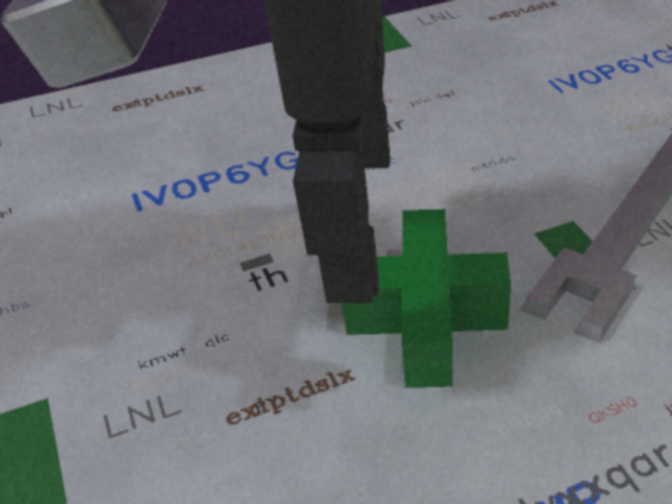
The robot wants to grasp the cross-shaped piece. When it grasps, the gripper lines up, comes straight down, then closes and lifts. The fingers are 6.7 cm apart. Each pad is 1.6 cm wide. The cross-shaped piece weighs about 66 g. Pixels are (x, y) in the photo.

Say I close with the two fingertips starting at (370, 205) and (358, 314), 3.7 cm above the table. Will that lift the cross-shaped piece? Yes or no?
No
